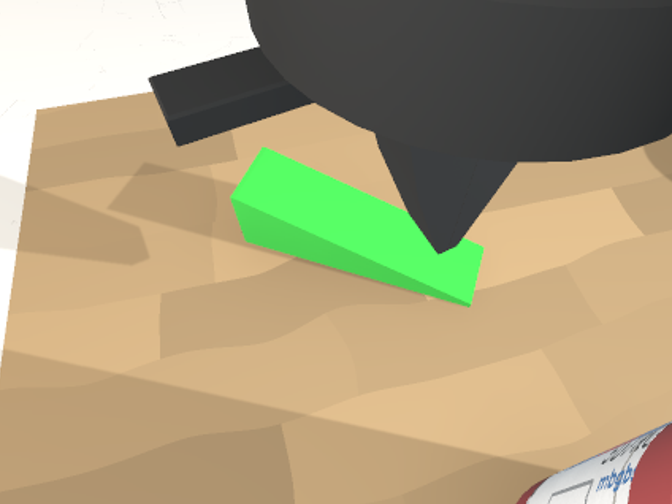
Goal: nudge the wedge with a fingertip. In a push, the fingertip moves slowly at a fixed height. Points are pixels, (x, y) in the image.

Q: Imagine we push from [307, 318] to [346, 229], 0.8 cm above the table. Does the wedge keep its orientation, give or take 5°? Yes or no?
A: No
